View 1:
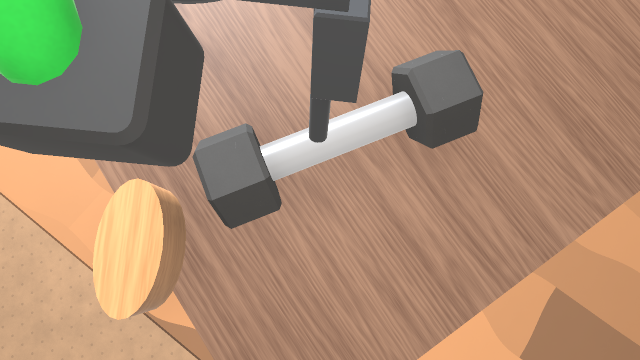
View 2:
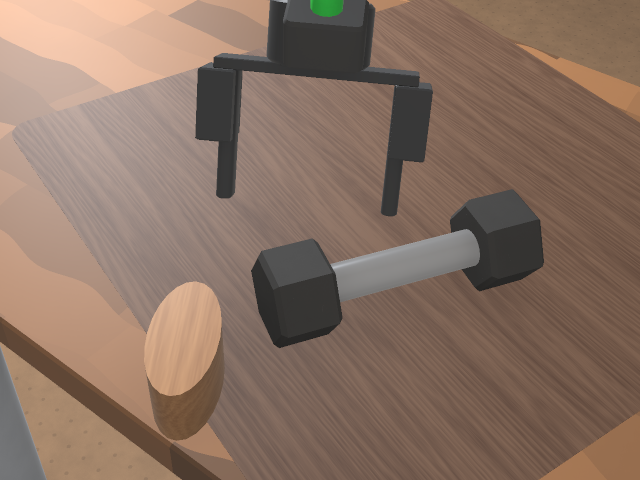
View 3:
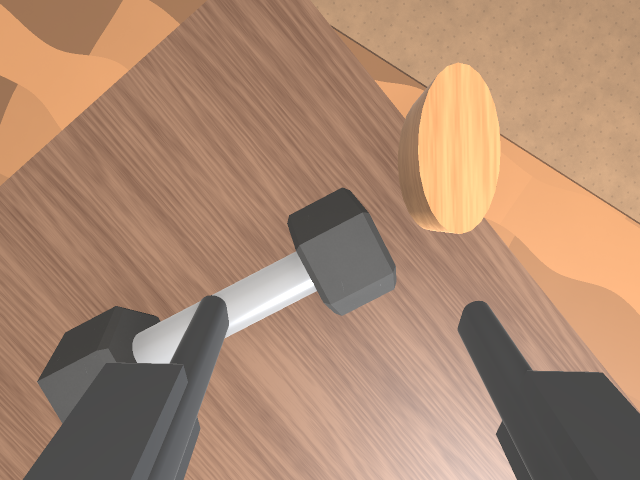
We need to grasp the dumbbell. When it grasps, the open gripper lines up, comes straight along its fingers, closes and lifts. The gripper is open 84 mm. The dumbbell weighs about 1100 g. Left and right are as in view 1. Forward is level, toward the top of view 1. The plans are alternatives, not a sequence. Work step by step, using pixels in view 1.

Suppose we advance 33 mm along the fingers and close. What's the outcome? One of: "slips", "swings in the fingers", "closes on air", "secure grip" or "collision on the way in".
Open fingertips: (163, 152) and (307, 169)
Their height above the table: 54 mm
Way in: clear.
The fingers overlap it by 3 mm from their tips.
They meet a corner or a slope.
That's too steep for friction to hold.
Answer: slips

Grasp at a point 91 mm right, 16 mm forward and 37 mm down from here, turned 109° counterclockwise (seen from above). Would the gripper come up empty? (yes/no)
Open fingertips: (375, 54) and (409, 183)
Their height above the table: 46 mm
Way in: clear.
Between the pads: nothing. They close 5 mm short of it.
Answer: yes
